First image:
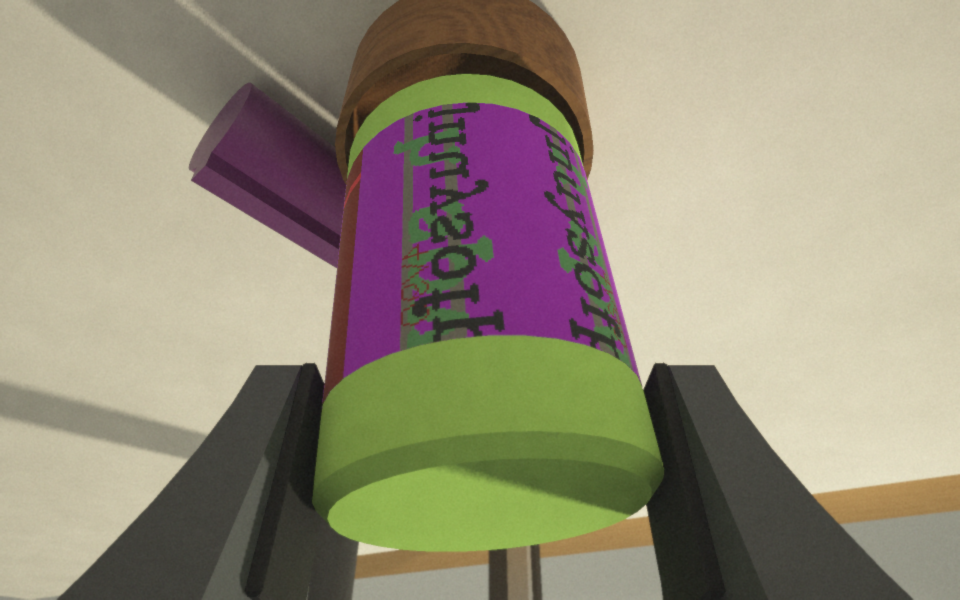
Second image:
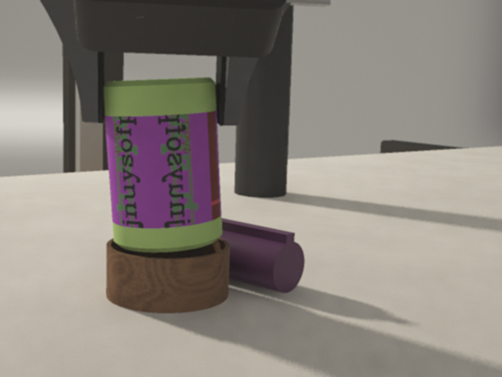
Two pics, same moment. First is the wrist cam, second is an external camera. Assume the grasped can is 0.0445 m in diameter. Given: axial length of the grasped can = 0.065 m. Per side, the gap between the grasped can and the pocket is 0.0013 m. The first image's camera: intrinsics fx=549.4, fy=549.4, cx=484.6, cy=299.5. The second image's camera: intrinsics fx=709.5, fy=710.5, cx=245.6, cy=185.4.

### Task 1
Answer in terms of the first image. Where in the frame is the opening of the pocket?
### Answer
[465, 165]
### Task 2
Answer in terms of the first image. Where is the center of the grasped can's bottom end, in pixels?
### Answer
[464, 171]
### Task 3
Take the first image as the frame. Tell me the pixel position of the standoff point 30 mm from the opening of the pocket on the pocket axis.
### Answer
[461, 284]
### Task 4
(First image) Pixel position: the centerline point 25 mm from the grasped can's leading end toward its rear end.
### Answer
[472, 270]
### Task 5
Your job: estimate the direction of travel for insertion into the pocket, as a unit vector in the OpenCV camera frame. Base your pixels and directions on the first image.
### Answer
[0.00, -0.81, 0.59]
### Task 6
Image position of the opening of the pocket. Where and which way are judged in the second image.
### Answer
[168, 243]
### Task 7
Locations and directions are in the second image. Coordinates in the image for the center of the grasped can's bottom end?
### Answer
[168, 239]
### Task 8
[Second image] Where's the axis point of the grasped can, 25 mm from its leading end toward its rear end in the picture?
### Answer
[165, 179]
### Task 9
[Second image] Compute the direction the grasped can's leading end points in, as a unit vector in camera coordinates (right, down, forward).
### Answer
[0.04, 0.99, 0.16]
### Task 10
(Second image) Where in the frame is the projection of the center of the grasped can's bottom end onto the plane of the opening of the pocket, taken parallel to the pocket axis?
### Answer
[168, 243]
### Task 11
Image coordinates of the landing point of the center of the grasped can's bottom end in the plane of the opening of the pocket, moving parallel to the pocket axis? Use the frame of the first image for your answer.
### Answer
[465, 166]
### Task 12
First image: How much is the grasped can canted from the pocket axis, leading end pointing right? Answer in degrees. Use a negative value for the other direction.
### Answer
-4
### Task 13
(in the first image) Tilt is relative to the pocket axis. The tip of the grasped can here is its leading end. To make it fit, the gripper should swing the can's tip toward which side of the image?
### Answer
Right
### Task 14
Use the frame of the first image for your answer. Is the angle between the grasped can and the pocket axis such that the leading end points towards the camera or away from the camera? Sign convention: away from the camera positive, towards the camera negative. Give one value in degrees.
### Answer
0
